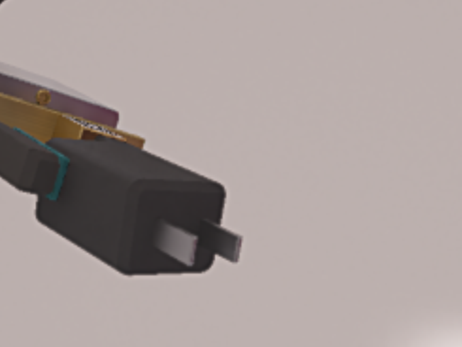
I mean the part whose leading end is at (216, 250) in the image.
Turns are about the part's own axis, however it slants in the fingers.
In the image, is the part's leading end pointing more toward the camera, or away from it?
toward
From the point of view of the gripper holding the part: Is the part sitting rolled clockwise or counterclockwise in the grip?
clockwise
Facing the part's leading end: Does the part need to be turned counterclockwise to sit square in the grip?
no
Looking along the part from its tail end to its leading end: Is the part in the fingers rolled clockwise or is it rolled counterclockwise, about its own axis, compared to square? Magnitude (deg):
clockwise, 10°
